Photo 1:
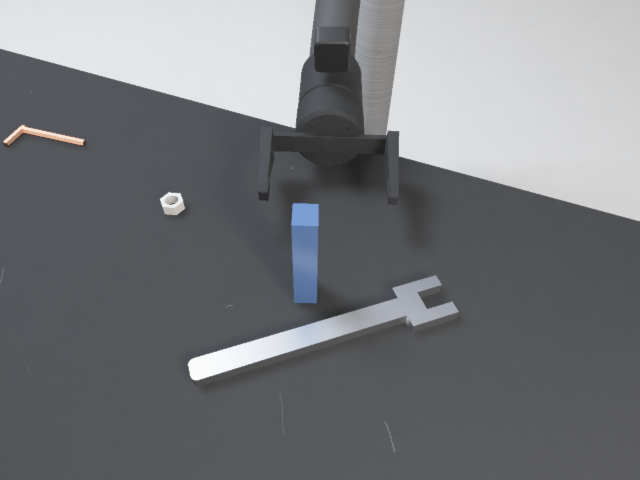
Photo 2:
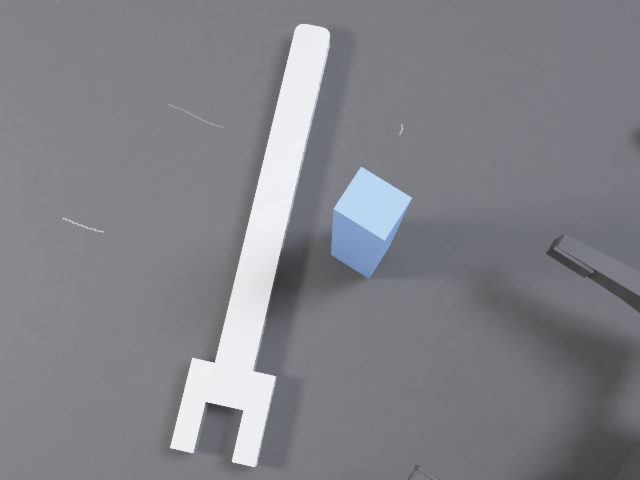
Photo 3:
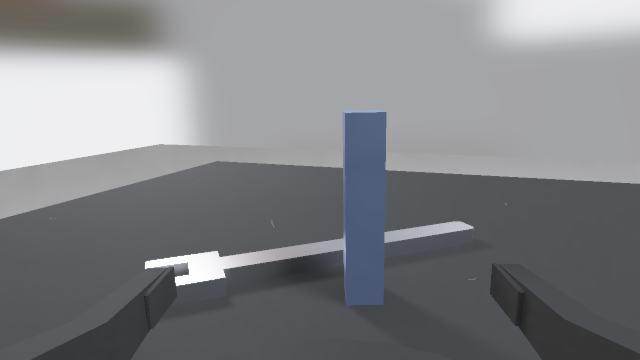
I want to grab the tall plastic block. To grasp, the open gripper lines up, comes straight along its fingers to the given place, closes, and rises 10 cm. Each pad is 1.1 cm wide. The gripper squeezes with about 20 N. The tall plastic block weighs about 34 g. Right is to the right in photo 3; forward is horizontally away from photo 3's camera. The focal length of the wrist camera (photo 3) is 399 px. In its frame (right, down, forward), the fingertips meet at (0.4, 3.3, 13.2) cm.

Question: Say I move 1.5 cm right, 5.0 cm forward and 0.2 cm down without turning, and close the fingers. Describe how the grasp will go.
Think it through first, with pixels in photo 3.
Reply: Open fingertips: (246, 235) and (476, 232)
Their height above the table: 4.0 cm
Way in: clear.
Between the pads: nothing. They close 0.8 cm short of it.
Answer: The fingers miss it, and close on air.

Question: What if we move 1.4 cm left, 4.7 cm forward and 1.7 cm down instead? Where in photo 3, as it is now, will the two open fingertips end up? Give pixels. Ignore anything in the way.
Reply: (186, 269) and (413, 266)

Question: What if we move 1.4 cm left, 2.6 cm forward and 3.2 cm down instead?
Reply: (172, 323) and (424, 322)

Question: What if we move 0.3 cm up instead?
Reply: (175, 273) and (491, 270)

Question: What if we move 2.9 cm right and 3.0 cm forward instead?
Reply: (272, 245) and (531, 243)
